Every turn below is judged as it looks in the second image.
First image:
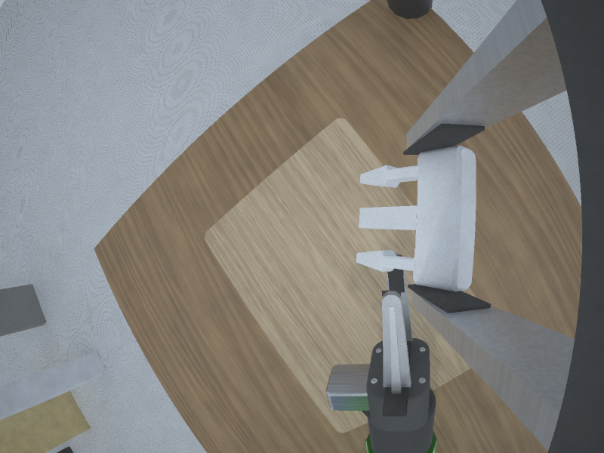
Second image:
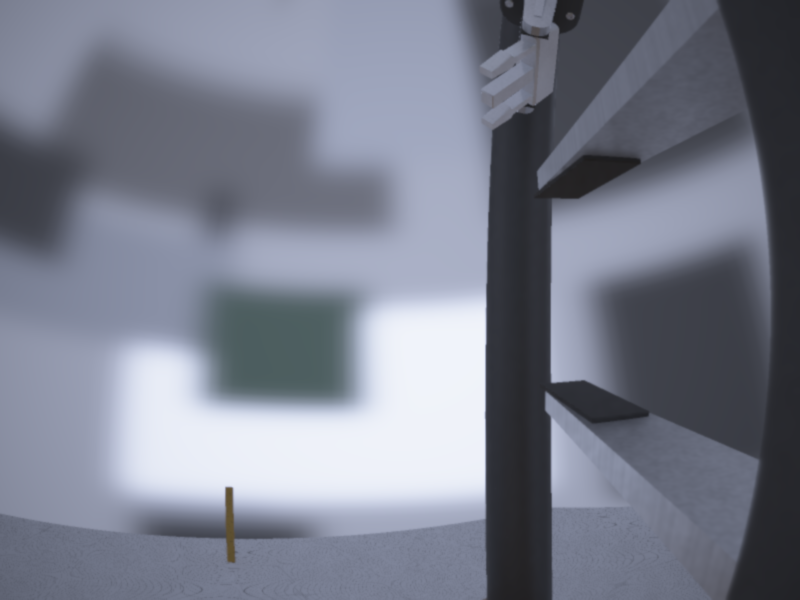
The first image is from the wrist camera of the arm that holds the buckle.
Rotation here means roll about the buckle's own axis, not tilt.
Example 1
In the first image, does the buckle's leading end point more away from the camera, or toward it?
away
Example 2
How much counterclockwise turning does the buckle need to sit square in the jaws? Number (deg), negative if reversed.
-5
